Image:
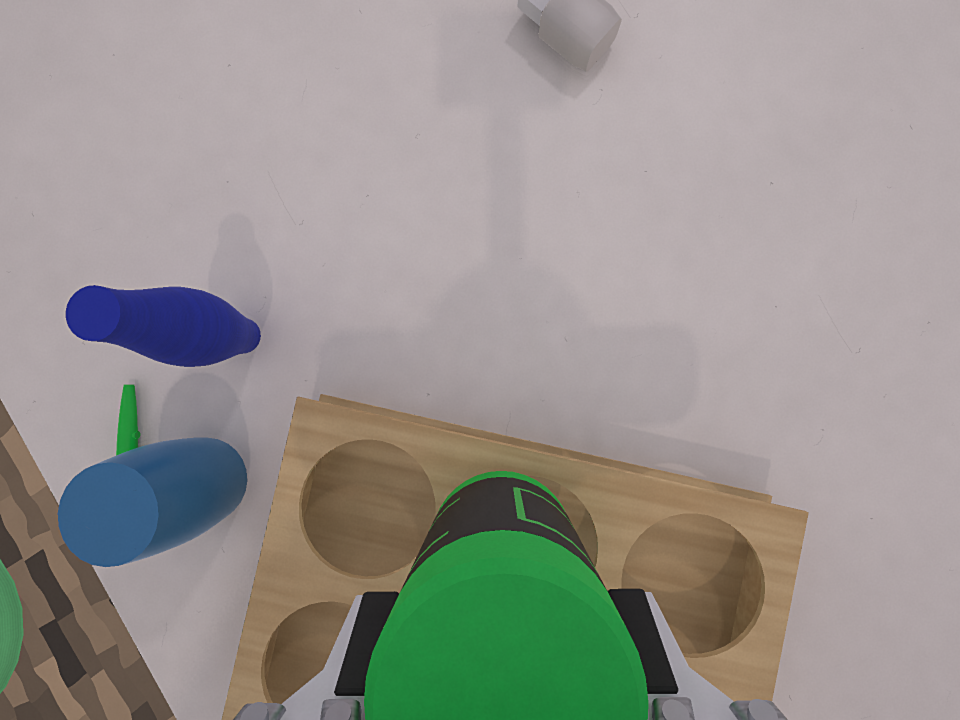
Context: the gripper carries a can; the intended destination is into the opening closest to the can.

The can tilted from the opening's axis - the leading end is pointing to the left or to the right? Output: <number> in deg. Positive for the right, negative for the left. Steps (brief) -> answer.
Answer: Leading end at (501, 540)
50 mm back along its center line: (503, 606)
If it were straight, that would be at (501, 610)
The difference has a component of 2.0 px to the right
At about 4.17 px/mm, that's 2.0 / 4.17 = 0.5 mm
Its rear end leans asin(0.5 / 50) = 1° that way, so its leading end points to the left
Answer: -1

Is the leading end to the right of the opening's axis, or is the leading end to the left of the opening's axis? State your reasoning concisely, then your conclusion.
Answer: Leading end at (501, 540), opening at (527, 546)
Gap along the axis ≈ 5.3 mm
Pushed straight in, it lands at (501, 535)
Its miss has a component of 25.0 px to the left
Scale that way ≈ 2.85 px/mm
Offset = 25.0 / 2.85 = 8.8 mm
Answer: Left

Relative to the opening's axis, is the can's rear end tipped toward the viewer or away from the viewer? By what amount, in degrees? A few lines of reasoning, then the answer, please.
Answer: If it were straight, the can would be seen about 18° from end-on
It's seen about 17° from end-on
Its rear end leans 18 - 17 = 1° toward the viewer, so its leading end points away from the viewer
Answer: Toward, 1 degree

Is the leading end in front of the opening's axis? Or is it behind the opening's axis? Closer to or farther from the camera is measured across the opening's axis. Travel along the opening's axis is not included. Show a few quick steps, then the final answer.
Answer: Leading end at (501, 540), opening at (527, 546)
Gap along the axis ≈ 5.3 mm
Pushed straight in, it lands at (501, 535)
Its miss has a component of 12.7 px toward the viewer
Scale that way ≈ 2.9 px/mm
Offset = 12.7 / 2.9 = 4.4 mm
Answer: In front
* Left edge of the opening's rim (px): (458, 550)
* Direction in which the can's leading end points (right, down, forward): [0.02, 0.06, 1.00]
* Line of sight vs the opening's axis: 19 degrees
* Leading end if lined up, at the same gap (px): (528, 551)
